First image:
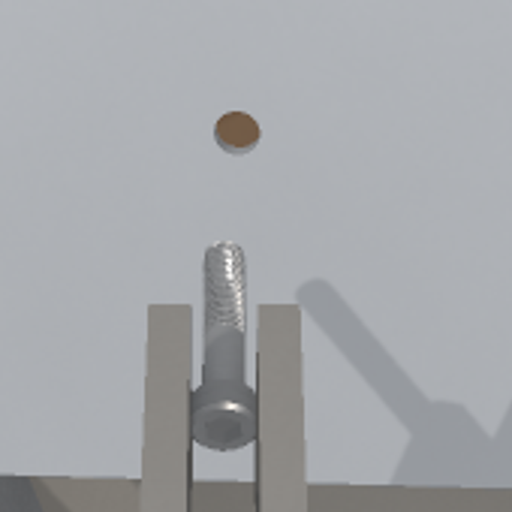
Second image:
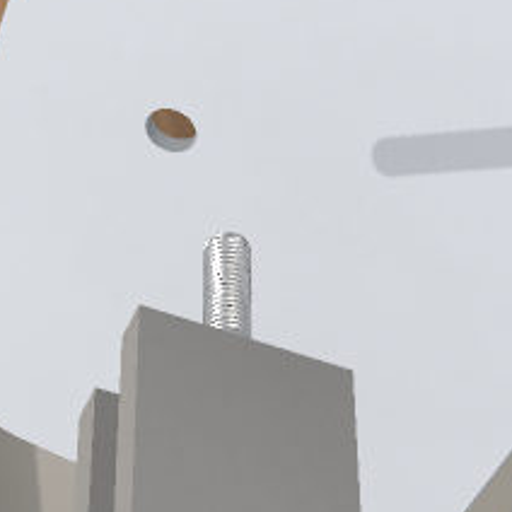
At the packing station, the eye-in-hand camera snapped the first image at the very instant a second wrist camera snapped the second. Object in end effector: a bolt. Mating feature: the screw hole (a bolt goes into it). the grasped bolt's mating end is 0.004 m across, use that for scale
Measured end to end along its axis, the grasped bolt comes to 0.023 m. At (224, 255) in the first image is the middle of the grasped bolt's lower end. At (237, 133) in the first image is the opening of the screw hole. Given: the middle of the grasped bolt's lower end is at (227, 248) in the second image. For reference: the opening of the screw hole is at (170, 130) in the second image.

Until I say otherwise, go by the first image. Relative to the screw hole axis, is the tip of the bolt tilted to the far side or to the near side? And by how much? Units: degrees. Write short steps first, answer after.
Tip at (224, 255)
20 mm back along its center line: (223, 408)
If it were straight, that would be at (200, 364)
The difference has a component of 41.4 px to the far side
At about 9.71 px/mm, that's 41.4 / 9.71 = 4.3 mm
Its tail end leans asin(4.3 / 20) = 12° that way, so its tip points to the near side
Answer: Near side, 12 degrees

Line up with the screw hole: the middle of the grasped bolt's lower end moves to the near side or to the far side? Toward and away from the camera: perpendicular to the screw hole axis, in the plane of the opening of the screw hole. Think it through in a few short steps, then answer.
The first image: tip at (224, 255), screw hole at (237, 133)
The second image: tip at (227, 248), screw hole at (170, 130)
Let g be the gap along the axis, d the offset away from the first image's camera, and s the offset to the right in the first image
s ≈ 1.5 mm
In the first image it looks 11.3 mm out along the axis: 0.41 g + 0.91 d - 0.01 s = 11.3
In the second image it looks 6.7 mm out along the axis: 0.66 g + 0.18 d - 0.73 s = 6.7
Solving: g = 9.6 mm, d = 8.1 mm
Answer: Near side

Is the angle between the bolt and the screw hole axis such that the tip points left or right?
Left
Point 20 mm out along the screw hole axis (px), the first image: (214, 228)
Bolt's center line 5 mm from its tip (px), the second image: (227, 290)
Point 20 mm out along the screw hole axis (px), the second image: (101, 287)
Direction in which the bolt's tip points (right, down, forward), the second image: [0.02, -0.78, 0.62]
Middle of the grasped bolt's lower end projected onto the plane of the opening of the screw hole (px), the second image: (256, 175)
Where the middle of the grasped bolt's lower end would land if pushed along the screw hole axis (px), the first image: (234, 210)
